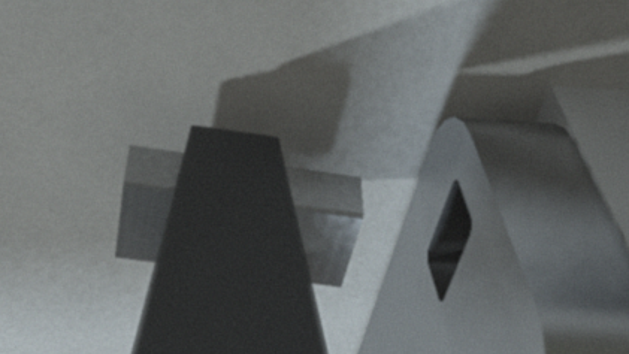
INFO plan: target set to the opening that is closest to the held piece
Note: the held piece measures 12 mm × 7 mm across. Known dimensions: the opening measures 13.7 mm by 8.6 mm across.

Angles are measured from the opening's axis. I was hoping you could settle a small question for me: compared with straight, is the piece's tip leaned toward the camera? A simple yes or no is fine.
Yes

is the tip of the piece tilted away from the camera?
no

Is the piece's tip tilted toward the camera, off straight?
Yes.

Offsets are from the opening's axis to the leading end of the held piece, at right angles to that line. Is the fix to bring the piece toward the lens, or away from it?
Away from the lens, 1.5 mm.

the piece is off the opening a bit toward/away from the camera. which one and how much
toward, 1.5 mm

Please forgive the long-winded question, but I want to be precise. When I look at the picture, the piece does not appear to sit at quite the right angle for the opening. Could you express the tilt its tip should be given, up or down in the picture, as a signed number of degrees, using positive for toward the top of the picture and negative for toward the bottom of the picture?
+5°
